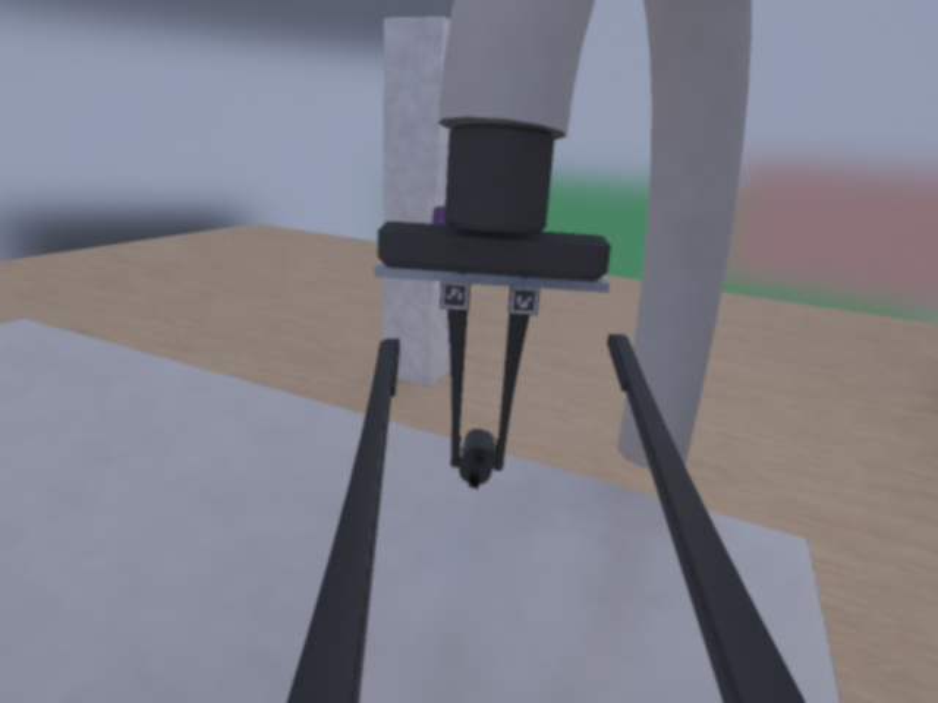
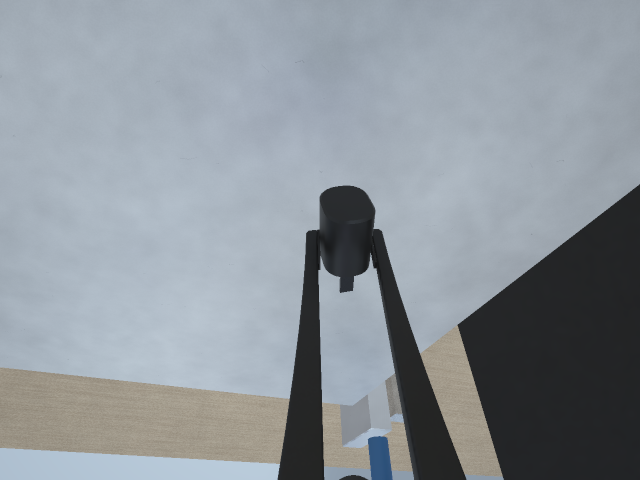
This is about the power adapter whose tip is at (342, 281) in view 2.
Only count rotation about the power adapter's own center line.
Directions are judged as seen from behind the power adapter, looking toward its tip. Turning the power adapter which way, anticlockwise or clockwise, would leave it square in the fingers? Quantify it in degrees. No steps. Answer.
Clockwise, 11°
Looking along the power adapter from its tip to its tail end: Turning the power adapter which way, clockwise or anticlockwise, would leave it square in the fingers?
Anticlockwise
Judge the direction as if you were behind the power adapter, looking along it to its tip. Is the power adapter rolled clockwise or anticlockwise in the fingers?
Anticlockwise
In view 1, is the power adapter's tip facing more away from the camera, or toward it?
Toward
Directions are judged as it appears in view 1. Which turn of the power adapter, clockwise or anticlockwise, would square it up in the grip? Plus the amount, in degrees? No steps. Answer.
Anticlockwise, 11°
